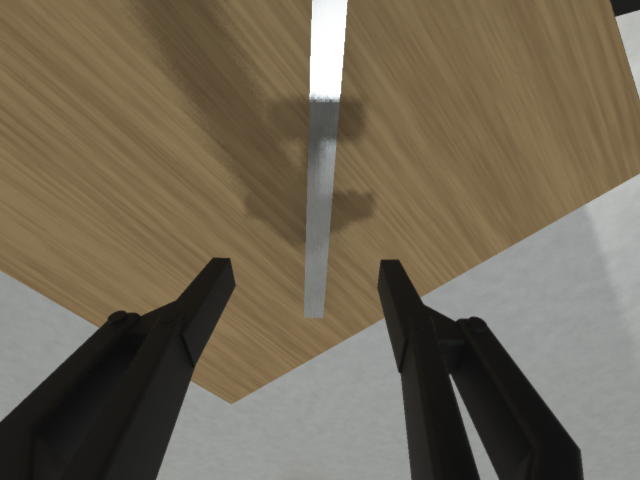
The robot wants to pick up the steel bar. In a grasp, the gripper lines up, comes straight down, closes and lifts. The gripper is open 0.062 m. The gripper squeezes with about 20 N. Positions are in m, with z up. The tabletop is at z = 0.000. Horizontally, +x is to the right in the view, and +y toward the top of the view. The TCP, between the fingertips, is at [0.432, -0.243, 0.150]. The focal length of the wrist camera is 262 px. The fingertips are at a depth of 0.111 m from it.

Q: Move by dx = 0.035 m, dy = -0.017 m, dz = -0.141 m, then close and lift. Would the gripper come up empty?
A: Yes.

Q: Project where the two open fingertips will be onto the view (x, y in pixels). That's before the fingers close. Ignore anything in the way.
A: [323, 197] and [390, 198]

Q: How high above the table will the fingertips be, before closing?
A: 0.009 m

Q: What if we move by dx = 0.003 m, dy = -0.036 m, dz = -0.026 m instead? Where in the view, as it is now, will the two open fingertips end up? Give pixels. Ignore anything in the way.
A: [262, 297] and [369, 298]

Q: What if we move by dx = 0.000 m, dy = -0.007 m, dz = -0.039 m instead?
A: [257, 241] and [366, 242]
